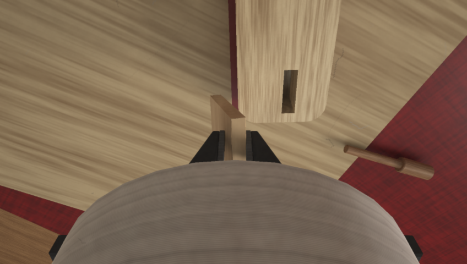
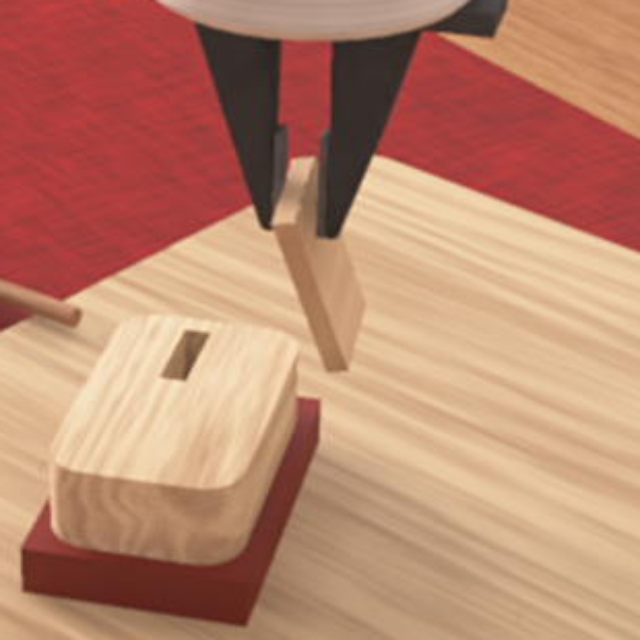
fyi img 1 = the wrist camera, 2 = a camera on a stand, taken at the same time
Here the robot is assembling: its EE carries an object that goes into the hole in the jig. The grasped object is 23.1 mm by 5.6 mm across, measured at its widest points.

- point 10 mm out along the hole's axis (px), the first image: (292, 101)
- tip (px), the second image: (346, 338)
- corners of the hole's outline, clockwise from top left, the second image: (184, 328), (211, 332), (186, 381), (158, 377)
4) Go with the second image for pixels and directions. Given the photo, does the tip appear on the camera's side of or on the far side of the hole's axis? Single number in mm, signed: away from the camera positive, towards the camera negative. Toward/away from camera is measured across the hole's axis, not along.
2.8
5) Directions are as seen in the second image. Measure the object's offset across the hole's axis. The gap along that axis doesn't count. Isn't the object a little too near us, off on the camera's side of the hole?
No
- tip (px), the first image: (216, 117)
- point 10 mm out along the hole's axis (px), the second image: (185, 319)
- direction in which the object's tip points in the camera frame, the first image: [-0.23, -0.28, 0.93]
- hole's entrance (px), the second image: (185, 354)
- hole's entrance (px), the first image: (289, 92)
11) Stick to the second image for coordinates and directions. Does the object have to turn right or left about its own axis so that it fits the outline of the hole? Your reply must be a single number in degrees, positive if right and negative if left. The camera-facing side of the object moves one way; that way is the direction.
2
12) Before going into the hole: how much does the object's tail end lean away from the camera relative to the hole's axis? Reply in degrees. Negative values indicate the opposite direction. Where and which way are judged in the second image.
-13
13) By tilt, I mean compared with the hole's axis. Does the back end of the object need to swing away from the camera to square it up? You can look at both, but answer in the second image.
Yes
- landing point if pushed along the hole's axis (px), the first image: (216, 113)
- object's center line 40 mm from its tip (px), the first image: (234, 140)
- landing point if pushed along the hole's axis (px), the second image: (346, 352)
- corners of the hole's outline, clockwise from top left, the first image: (284, 70), (298, 69), (294, 113), (281, 113)
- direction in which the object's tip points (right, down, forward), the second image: [0.28, 0.70, 0.66]
